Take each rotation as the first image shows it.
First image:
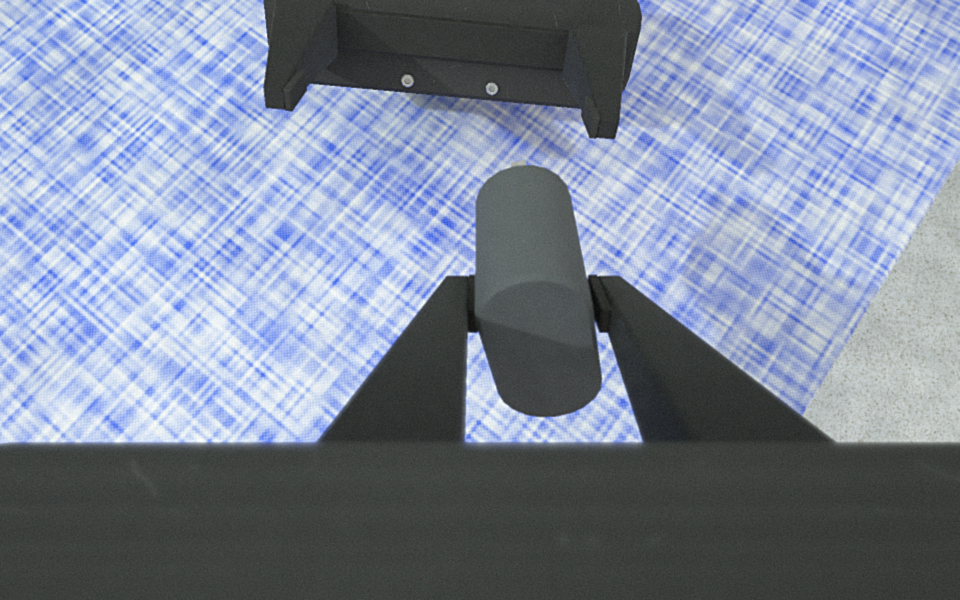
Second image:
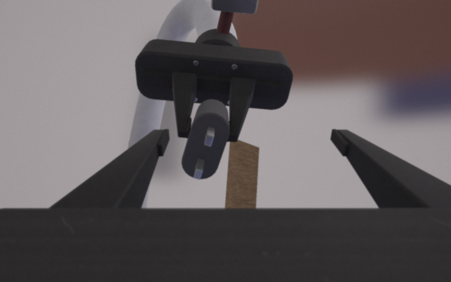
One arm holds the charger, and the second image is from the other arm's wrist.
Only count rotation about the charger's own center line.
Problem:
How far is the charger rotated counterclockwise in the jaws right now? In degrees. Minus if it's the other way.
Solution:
+13

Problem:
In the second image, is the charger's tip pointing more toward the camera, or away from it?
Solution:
Toward
